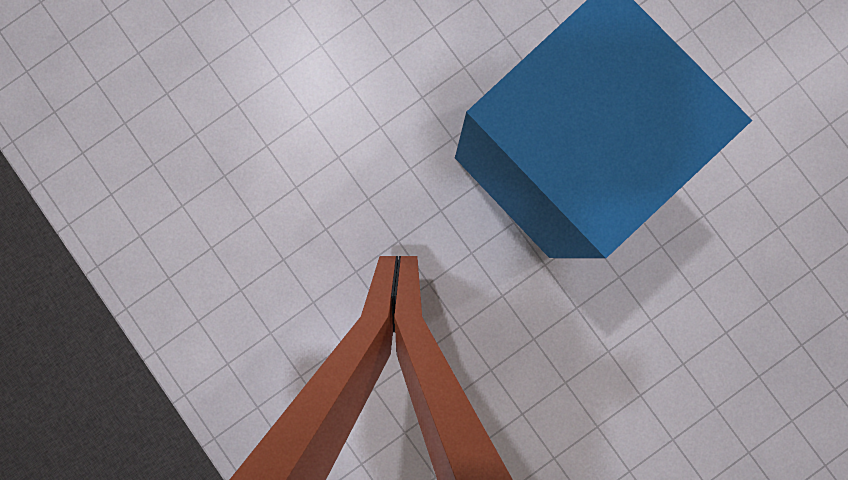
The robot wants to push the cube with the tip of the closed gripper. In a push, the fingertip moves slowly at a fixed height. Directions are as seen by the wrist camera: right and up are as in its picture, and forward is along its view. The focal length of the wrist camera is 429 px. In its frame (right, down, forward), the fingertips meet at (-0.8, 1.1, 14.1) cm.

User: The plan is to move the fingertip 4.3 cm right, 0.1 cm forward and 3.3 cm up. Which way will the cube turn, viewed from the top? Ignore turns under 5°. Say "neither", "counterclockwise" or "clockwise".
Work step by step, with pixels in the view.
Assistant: The push goes from (399, 273) to (529, 175).
In the view, it goes mostly right.
The center of mass is at (574, 142). Projected to the push's height, it's at (561, 153).
The push's line passes through the center of mass.
Pushing right, through the center of mass, slides it with almost no turn.
Answer: neither

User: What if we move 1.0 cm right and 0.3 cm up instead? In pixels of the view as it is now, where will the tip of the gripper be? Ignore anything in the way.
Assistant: (430, 265)

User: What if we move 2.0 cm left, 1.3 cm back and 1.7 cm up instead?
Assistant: (328, 220)

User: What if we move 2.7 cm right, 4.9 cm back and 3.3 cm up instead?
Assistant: (513, 140)
